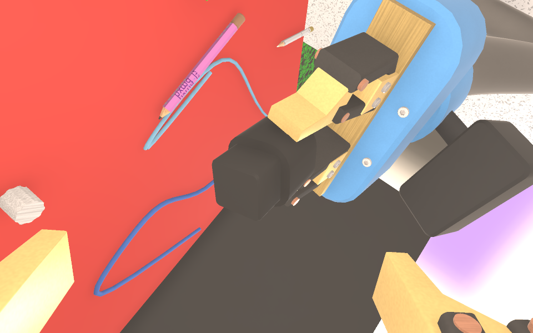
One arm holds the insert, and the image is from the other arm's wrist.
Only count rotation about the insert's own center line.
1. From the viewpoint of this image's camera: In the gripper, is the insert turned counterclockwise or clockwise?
counterclockwise

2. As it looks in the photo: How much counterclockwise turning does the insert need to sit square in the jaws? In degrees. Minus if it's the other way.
-21.6
